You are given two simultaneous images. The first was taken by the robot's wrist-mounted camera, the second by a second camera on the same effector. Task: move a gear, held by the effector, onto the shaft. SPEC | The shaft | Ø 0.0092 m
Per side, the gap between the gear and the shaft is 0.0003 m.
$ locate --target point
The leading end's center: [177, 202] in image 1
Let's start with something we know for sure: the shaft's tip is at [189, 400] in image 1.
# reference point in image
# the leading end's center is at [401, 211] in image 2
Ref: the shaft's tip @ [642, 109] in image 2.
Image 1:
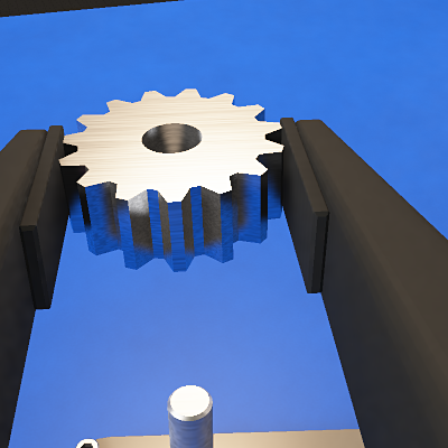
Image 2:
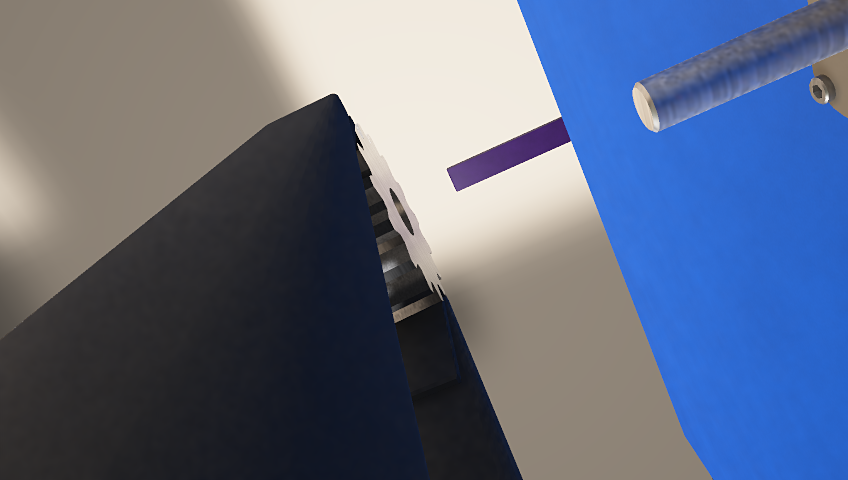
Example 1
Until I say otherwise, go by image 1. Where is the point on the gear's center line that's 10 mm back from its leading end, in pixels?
[173, 152]
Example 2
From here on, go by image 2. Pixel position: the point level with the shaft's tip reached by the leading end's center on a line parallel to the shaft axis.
[636, 107]
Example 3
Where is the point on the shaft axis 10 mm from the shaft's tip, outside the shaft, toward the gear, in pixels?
[587, 133]
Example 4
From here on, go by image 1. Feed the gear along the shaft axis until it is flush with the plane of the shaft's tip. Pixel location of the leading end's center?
[185, 388]
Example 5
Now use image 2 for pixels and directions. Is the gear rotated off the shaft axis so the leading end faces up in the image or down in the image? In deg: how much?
Up, 3 deg
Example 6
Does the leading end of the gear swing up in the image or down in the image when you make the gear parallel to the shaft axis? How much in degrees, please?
Down, 3 deg
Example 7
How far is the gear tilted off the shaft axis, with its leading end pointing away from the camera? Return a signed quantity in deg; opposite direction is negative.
1
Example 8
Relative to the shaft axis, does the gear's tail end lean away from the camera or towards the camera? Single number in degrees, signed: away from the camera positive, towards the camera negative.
-1
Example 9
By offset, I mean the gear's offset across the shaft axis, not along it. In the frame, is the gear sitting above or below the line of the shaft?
Above
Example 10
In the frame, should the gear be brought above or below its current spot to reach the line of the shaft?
Below
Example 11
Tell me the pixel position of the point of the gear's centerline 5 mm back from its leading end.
[378, 223]
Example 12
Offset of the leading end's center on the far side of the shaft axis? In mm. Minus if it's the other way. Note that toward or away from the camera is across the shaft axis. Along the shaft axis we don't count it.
3.3
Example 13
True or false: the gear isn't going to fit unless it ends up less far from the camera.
True
